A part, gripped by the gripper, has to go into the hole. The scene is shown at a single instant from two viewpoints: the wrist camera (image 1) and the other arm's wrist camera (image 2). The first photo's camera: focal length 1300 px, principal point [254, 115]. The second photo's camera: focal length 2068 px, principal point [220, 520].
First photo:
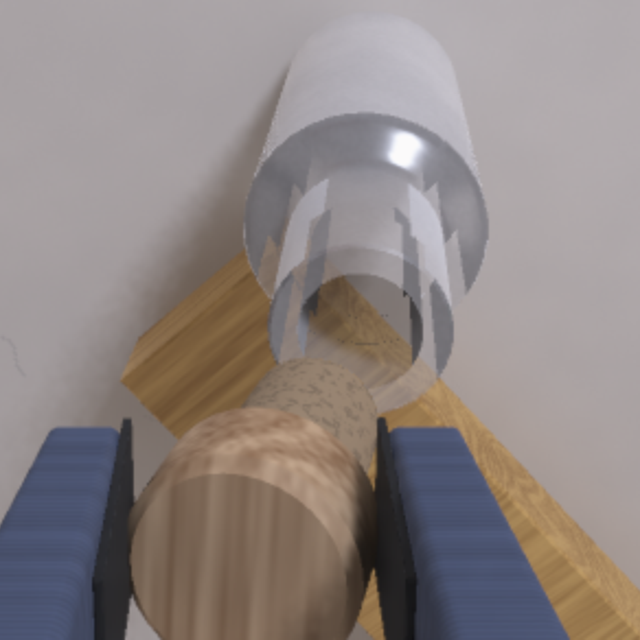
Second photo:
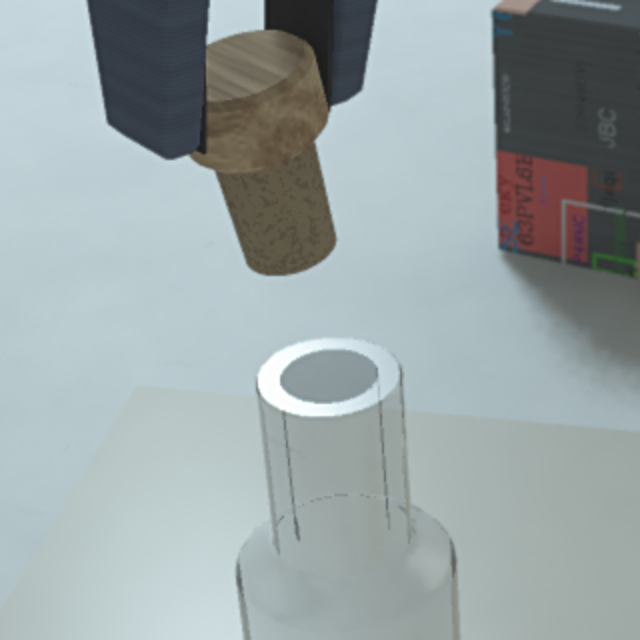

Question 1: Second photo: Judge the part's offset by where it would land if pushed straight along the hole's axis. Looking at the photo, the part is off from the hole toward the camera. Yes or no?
Yes
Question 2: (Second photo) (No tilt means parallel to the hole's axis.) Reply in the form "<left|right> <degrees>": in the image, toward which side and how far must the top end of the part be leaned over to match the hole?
right 9
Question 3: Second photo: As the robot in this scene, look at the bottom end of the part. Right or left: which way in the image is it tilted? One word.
right
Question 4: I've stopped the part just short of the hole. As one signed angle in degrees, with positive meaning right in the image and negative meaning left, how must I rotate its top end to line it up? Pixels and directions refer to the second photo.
9°
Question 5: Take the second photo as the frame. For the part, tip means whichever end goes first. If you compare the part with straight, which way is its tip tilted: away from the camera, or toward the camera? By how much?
Away from the camera, 3 degrees
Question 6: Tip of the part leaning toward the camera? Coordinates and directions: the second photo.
No
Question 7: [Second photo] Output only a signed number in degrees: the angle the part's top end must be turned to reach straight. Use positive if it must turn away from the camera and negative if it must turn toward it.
3
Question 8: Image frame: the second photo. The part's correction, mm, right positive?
3.4 mm
